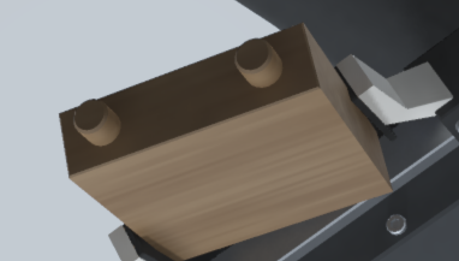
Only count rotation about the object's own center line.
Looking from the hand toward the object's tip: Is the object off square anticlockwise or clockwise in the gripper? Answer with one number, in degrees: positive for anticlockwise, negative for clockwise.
16.6

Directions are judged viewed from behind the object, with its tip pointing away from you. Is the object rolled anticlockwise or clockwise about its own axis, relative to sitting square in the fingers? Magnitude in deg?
Anticlockwise, 16.6°
